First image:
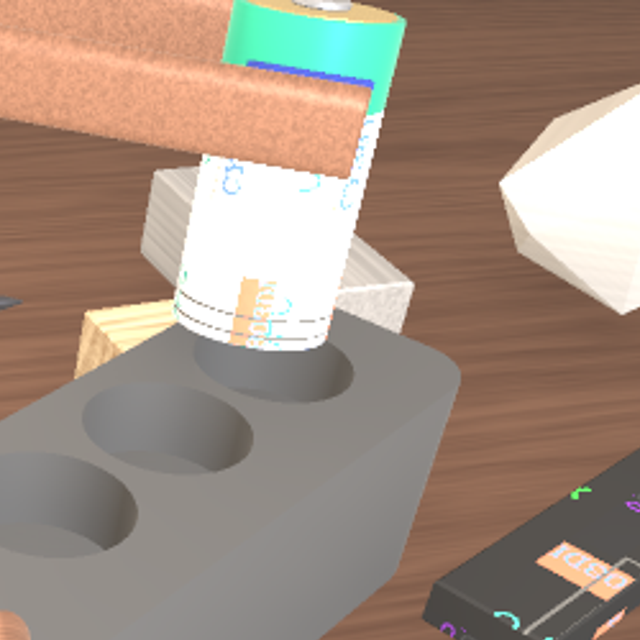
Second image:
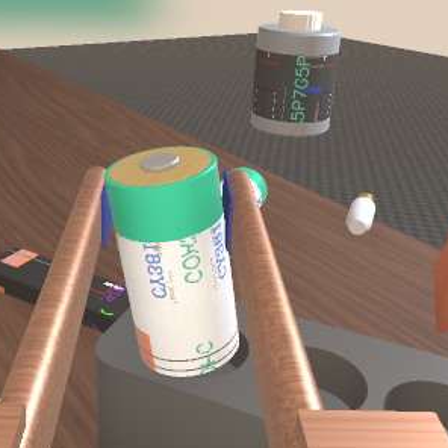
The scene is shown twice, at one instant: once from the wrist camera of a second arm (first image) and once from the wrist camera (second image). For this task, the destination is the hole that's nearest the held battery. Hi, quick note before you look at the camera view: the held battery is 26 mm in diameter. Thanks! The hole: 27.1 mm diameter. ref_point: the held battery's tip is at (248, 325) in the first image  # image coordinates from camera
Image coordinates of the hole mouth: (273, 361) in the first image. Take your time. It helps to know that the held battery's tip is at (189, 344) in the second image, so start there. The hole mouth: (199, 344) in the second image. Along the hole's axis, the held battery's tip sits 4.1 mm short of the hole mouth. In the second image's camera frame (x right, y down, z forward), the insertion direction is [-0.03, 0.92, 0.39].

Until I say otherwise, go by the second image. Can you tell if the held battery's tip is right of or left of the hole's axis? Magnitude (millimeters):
2.5 mm left
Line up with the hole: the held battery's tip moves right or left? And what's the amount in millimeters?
2.5 mm right
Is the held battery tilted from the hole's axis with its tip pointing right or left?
Right
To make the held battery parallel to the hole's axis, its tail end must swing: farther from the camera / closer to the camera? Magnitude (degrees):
1.2 degrees farther
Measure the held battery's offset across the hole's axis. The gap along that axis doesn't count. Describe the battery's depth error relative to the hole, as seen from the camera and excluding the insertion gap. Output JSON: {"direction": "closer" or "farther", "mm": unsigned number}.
{"direction": "closer", "mm": 5.6}
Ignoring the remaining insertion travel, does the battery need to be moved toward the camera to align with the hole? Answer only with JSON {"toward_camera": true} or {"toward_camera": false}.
{"toward_camera": false}
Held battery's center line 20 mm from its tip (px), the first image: (275, 205)
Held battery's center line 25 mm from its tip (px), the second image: (175, 260)
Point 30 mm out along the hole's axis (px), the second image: (204, 245)
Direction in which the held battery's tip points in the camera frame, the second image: [0.14, 0.91, 0.40]
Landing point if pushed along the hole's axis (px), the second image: (189, 357)
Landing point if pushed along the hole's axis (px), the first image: (243, 346)
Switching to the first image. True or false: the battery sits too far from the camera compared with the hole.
True
